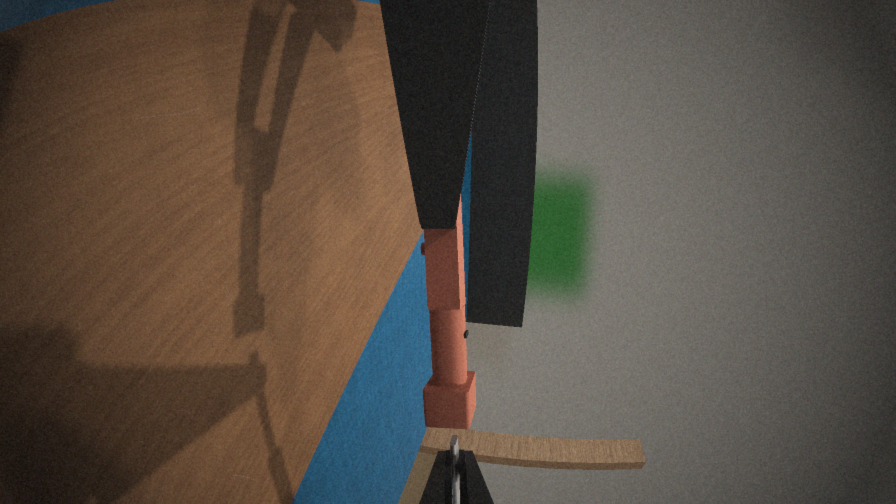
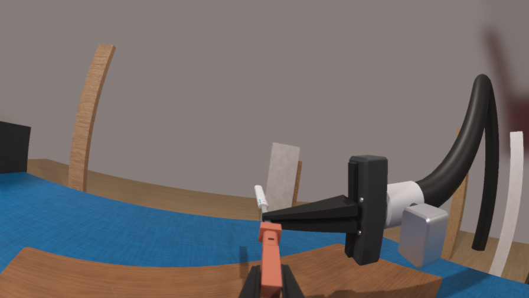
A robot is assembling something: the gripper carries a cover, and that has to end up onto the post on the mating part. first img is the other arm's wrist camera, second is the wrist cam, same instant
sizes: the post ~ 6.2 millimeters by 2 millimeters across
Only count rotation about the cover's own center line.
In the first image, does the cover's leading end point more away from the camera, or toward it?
Away
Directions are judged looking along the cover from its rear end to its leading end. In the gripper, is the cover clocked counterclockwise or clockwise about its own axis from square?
Clockwise
